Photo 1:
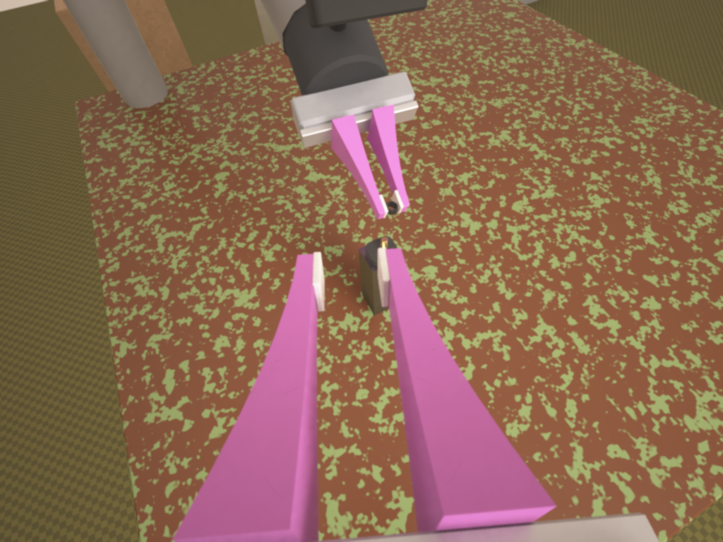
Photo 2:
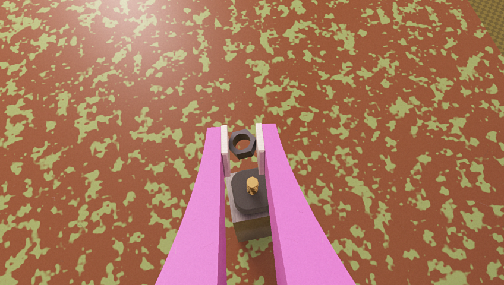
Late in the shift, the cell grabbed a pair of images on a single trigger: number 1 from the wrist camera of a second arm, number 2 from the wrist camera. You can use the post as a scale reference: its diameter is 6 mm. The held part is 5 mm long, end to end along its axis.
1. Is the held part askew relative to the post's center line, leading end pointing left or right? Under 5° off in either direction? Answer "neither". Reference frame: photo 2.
Right
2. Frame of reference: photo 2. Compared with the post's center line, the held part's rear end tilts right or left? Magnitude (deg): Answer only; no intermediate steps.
Left, 9°
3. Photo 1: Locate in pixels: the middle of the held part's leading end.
(390,210)
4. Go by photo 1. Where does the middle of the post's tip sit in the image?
(384,239)
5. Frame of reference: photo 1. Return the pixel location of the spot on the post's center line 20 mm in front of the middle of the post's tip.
(385,226)
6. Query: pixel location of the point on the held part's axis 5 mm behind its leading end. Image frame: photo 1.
(391,205)
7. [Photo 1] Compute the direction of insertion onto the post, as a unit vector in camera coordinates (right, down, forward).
[0.01, 0.48, 0.88]
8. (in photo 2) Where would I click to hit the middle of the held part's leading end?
(244,147)
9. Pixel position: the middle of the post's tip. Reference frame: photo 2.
(252,182)
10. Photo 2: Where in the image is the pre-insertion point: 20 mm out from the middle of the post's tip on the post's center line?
(252,166)
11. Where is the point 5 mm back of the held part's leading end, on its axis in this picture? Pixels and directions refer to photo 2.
(241,141)
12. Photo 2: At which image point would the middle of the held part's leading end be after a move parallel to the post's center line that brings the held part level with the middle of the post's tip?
(246,182)
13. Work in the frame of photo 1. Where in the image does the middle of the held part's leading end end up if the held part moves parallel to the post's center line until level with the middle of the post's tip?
(387,238)
